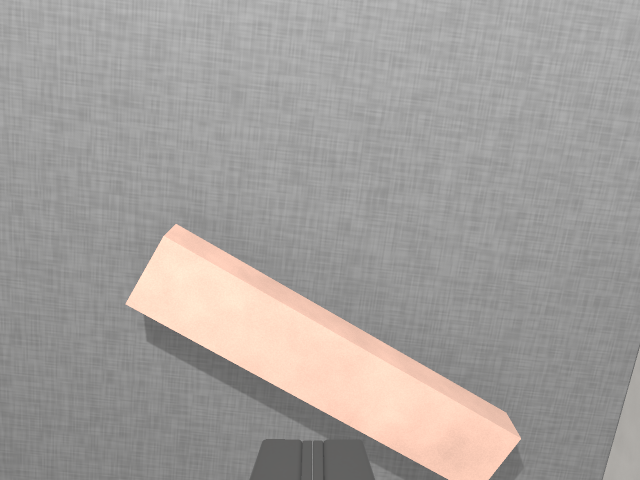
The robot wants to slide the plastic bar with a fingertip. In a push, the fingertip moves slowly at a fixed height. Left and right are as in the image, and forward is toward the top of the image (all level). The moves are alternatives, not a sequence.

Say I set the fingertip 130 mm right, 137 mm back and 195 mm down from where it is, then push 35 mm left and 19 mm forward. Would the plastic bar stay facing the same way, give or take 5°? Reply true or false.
true

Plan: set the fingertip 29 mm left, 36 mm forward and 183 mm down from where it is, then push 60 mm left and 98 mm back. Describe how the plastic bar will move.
It slides, and turns counterclockwise by about 30° (seen from above).

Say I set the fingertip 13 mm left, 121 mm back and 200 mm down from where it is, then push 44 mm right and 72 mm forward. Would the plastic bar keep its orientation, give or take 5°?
No

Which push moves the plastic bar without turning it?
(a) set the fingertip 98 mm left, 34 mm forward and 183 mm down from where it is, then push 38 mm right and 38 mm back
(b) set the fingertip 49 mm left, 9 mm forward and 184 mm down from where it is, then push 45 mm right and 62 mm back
(a)

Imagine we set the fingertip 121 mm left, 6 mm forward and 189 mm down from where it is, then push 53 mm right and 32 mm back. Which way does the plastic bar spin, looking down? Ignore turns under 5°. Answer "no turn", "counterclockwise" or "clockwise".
no turn

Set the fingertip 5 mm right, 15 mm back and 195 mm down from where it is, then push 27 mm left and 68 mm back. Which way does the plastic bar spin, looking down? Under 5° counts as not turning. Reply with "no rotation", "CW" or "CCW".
CCW

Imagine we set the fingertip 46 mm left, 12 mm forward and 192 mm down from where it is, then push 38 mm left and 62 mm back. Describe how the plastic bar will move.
It slides, and turns counterclockwise by about 25° (seen from above).

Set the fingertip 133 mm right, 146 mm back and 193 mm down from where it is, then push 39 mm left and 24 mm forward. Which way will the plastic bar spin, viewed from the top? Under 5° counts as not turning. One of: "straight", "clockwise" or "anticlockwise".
straight

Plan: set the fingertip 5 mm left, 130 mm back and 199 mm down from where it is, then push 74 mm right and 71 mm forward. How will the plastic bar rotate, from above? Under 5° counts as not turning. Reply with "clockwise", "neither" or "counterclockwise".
counterclockwise
